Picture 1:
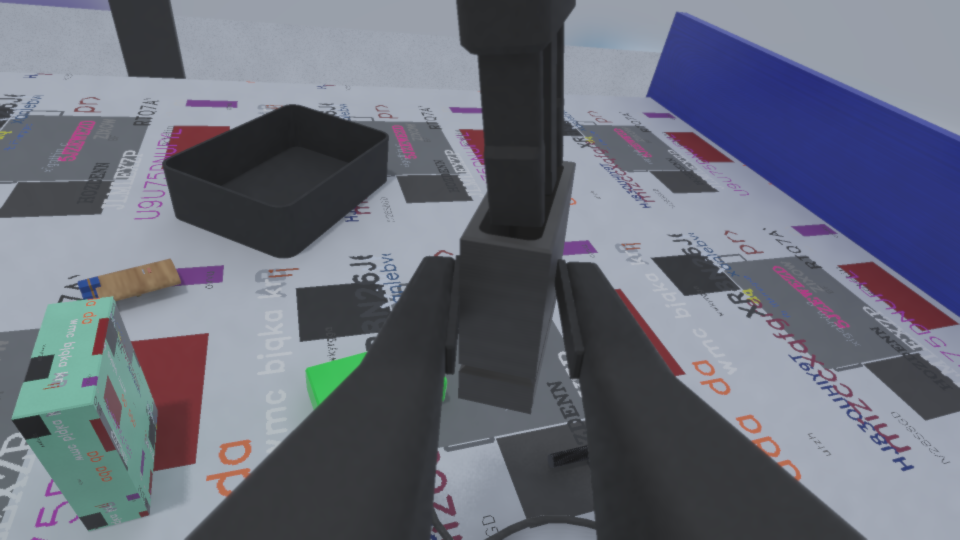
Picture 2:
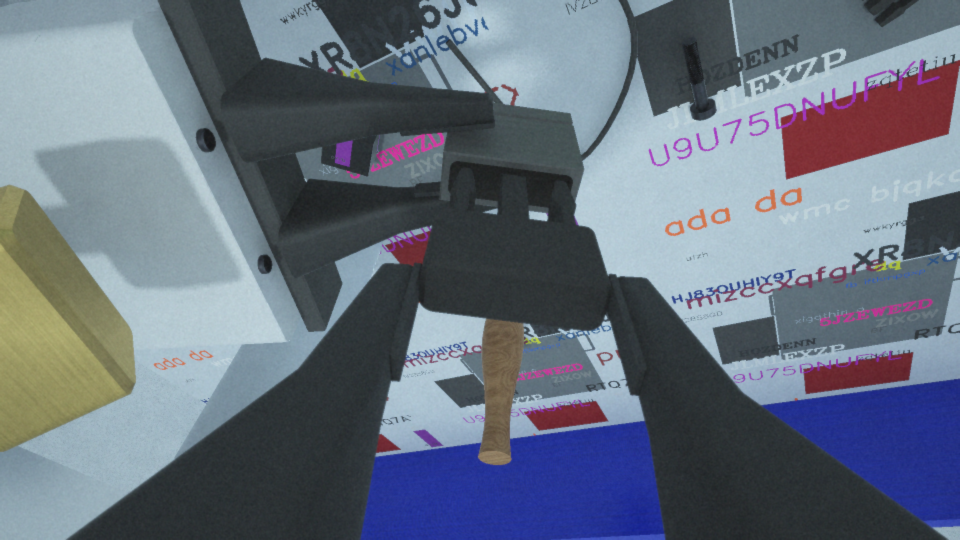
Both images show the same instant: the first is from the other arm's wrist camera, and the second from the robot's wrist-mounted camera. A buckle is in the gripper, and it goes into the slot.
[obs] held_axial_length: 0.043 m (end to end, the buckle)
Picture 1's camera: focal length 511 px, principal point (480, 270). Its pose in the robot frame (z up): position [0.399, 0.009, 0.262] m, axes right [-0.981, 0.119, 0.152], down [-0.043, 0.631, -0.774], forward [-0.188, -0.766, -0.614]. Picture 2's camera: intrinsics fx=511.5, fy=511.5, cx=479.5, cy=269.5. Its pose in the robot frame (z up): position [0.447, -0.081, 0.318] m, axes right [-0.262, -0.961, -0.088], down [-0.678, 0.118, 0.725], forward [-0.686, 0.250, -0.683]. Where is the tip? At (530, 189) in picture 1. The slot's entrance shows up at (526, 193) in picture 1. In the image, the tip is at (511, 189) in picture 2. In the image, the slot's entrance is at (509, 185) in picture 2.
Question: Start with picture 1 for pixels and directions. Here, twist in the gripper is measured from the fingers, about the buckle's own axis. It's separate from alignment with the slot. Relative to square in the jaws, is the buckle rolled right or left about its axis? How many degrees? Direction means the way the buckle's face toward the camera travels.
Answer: left, 5 deg
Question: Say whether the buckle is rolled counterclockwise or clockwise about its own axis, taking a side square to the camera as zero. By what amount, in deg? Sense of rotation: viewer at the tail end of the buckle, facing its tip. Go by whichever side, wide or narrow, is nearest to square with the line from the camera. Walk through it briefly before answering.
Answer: Across its tip, its midline runs from (507, 188) to (554, 189)
Square to the camera, that would run from (506, 190) to (554, 188)
So it's rolled about 11° clockwise
=> clockwise, 11 deg
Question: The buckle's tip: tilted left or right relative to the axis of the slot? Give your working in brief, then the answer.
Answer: Tip at (530, 189)
20 mm back along its center line: (526, 56)
If it were straight, that would be at (543, 56)
The difference has a component of 16.2 px left
At about 7.29 px/mm, that's 16.2 / 7.29 = 2.2 mm
Its tail end leans asin(2.2 / 20) = 6° that way, so its tip points right
=> right
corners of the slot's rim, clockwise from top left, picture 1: (515, 157), (565, 163), (540, 242), (475, 232)
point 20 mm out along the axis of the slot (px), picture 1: (538, 61)
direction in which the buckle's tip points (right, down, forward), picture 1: [0.08, 0.83, 0.55]
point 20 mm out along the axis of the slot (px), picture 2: (510, 235)
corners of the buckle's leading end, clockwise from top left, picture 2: (461, 167), (566, 181), (559, 211), (457, 197)
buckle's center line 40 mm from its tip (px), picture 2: (514, 288)
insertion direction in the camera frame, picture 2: [0.04, -0.63, 0.77]
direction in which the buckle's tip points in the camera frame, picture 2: [0.04, -0.54, 0.84]
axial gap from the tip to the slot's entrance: 0.7 mm
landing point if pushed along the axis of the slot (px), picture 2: (511, 188)
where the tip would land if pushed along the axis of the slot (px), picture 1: (530, 193)
